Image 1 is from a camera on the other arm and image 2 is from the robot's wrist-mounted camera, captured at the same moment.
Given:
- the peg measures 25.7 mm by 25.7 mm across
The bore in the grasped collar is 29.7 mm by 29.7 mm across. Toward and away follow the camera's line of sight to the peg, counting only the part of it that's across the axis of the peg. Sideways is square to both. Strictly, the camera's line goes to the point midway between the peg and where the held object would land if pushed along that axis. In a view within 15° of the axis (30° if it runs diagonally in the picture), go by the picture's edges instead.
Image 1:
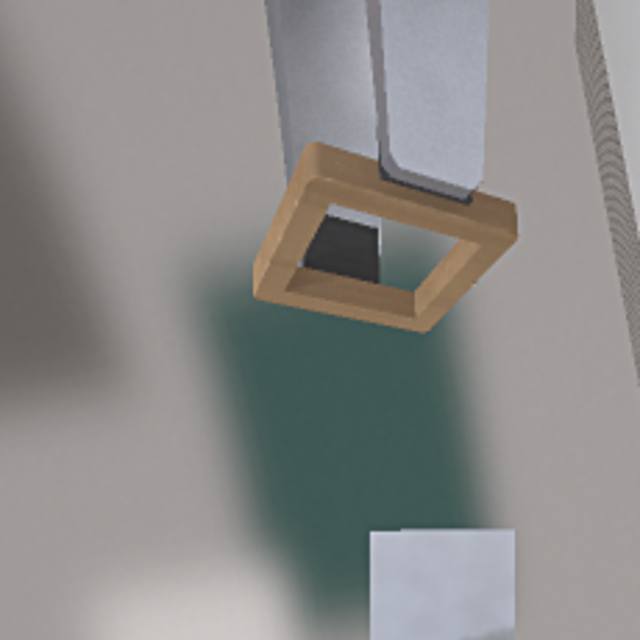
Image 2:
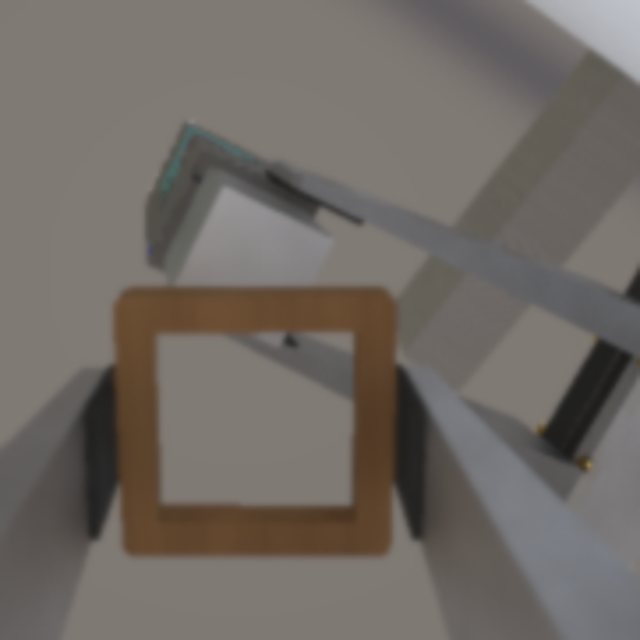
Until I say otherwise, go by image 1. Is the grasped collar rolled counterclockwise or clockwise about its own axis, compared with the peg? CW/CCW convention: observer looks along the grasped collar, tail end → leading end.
counterclockwise
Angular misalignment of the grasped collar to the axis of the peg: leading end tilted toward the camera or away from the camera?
toward
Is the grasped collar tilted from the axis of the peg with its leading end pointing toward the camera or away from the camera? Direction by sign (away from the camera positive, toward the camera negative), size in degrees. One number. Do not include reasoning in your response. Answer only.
-7
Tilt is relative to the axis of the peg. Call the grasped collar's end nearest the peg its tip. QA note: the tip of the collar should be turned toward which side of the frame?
Left
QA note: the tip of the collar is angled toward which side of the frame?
Right
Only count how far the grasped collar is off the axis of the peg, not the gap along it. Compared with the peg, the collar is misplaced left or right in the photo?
Left
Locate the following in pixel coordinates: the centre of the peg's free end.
(442, 537)
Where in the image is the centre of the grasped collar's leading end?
(379, 269)
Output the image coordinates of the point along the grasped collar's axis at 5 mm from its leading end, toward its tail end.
(378, 245)
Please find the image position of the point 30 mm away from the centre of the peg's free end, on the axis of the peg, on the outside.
(441, 385)
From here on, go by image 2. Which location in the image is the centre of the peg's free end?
(251, 268)
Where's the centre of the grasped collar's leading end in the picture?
(255, 415)
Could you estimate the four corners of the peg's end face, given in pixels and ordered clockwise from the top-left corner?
(223, 185), (335, 239), (278, 348), (168, 298)
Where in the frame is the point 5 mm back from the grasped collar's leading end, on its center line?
(255, 427)
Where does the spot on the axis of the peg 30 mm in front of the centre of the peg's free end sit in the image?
(271, 306)
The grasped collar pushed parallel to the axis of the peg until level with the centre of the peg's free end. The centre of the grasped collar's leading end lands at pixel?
(225, 320)
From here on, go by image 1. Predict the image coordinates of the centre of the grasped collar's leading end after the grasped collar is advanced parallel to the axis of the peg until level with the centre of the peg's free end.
(379, 537)
